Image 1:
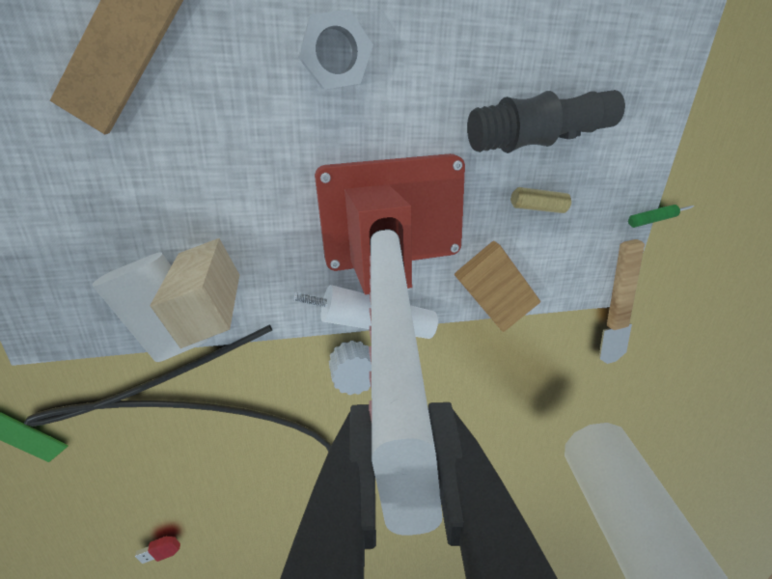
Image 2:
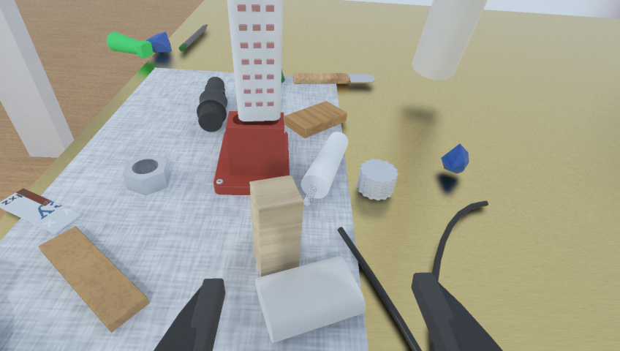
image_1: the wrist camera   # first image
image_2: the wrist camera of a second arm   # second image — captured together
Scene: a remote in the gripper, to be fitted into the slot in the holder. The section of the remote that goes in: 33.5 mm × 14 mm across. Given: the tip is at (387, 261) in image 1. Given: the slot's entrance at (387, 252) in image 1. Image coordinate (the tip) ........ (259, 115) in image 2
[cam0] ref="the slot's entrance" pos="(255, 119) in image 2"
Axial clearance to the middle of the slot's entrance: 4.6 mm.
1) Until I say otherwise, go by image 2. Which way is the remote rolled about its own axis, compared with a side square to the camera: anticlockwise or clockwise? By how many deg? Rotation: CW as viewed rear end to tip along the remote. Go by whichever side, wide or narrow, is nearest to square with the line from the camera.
Anticlockwise, 2 degrees
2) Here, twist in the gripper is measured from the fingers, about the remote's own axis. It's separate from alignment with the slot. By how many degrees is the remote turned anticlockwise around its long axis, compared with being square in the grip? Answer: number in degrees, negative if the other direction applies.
+7
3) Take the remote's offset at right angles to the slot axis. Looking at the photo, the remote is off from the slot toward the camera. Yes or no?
Yes
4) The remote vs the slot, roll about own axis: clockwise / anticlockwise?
Anticlockwise
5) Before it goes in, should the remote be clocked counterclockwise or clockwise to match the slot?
clockwise
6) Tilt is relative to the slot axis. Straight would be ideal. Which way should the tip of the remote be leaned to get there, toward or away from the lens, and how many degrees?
Toward the lens, 11°
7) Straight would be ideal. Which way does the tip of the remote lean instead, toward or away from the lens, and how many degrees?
Away from the lens, 11°
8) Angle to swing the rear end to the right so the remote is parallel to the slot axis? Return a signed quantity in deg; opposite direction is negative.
0
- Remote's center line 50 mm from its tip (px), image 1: (392, 311)
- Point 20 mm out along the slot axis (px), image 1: (397, 267)
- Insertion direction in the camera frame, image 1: [-0.23, -0.44, 0.87]
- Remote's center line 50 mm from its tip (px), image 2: (257, 59)
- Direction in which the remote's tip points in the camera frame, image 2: [-0.07, 0.63, 0.77]
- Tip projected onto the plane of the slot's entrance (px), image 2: (259, 120)
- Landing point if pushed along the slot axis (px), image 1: (385, 258)
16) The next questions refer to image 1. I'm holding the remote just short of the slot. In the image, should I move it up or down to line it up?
up
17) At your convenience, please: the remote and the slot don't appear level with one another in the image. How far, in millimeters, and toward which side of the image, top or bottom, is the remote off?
Toward the bottom, 3.2 mm
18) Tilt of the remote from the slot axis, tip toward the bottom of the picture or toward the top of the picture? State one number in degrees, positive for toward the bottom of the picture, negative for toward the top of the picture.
-1
